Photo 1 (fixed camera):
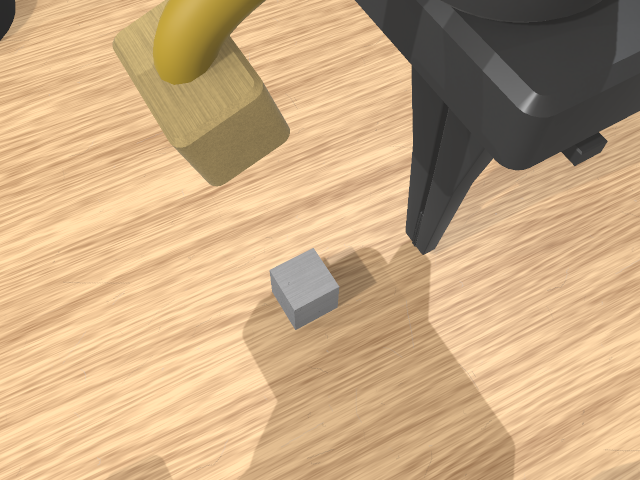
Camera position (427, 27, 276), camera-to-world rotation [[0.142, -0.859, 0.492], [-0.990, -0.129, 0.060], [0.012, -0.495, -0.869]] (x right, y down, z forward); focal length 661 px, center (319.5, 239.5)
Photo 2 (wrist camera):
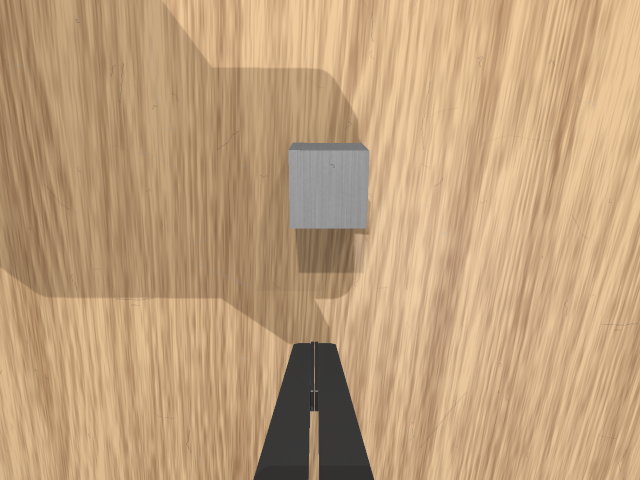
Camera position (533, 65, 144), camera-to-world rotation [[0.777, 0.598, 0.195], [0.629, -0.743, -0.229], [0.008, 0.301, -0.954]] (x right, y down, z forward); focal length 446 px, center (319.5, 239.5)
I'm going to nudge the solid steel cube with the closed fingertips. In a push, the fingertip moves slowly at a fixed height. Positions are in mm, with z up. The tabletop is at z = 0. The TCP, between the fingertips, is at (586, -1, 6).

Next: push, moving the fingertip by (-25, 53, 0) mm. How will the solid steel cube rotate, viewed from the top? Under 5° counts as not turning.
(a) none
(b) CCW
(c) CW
b
